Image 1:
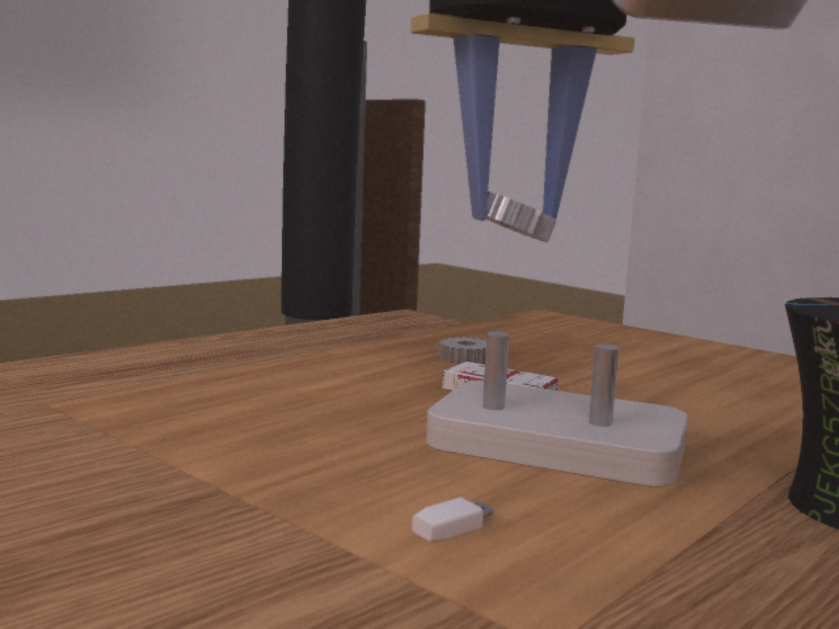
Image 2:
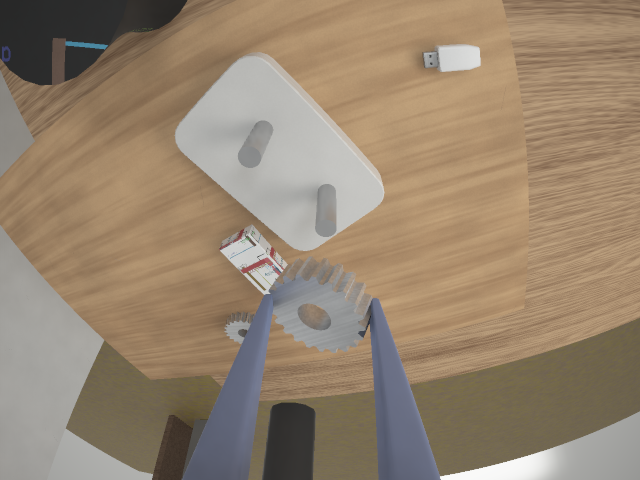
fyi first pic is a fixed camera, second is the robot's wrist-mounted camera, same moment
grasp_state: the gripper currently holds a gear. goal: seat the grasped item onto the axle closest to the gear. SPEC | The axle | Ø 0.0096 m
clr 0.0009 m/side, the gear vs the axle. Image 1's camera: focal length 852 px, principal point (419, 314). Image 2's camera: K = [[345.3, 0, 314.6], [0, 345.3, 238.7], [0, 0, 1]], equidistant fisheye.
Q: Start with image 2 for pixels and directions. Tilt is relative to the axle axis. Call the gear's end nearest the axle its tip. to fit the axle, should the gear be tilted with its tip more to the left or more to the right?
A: left

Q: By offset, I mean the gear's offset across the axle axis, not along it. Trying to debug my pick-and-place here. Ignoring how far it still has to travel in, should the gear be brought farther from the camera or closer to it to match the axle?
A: Farther

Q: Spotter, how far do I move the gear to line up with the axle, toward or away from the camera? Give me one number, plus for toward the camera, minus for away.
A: -5 mm

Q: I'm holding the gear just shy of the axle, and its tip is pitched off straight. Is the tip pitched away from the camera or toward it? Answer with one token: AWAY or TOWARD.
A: AWAY

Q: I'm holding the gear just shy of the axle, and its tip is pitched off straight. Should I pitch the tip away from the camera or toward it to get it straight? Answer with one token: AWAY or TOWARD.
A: TOWARD
